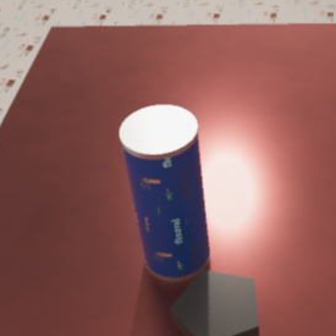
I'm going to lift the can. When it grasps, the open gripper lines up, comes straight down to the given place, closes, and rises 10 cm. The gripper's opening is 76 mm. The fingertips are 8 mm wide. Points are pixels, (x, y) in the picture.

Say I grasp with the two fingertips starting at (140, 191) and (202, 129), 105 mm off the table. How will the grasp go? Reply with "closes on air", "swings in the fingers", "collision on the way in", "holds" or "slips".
holds
